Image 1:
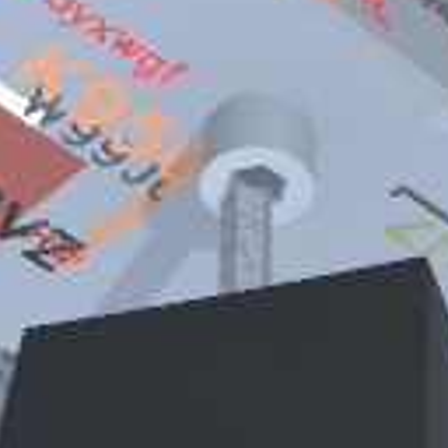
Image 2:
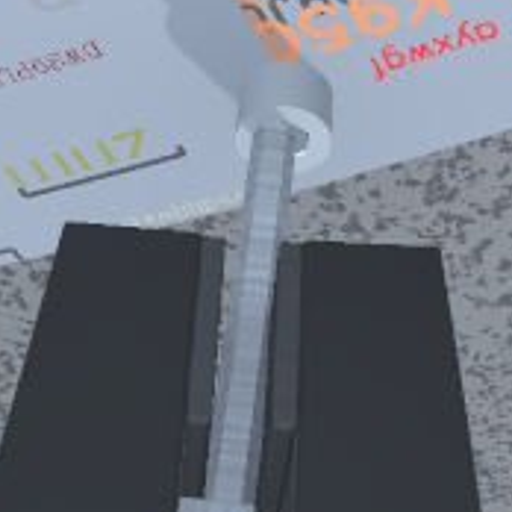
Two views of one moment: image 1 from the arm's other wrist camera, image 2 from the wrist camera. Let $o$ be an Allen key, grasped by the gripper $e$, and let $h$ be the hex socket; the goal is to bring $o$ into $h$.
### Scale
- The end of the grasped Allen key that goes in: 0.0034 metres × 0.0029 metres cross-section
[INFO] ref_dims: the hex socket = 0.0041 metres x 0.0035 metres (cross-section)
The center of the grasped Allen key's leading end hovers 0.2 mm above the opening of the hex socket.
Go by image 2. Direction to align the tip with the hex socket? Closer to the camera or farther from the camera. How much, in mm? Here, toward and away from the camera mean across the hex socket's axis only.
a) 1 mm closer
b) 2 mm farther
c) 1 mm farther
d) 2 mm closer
c
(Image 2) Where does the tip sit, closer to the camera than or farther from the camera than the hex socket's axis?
closer
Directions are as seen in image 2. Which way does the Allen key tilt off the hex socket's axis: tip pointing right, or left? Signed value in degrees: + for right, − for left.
2
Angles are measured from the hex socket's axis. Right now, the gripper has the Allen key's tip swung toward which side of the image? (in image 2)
Right
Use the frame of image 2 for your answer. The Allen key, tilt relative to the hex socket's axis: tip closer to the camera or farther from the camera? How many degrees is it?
closer, 1 degree
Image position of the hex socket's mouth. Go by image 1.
[256, 187]
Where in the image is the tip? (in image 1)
[246, 200]
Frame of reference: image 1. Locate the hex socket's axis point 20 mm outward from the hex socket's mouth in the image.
[243, 437]
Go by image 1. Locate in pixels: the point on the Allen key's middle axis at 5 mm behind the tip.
[245, 258]
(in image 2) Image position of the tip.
[275, 133]
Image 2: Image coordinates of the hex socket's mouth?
[283, 140]
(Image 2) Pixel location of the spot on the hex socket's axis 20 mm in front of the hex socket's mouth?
[267, 349]
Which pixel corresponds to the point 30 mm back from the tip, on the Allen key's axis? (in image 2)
[231, 470]
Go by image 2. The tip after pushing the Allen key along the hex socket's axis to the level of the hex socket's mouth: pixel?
[275, 131]
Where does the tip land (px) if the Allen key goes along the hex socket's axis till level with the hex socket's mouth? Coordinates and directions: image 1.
[246, 197]
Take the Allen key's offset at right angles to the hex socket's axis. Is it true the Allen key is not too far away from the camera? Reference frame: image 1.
No
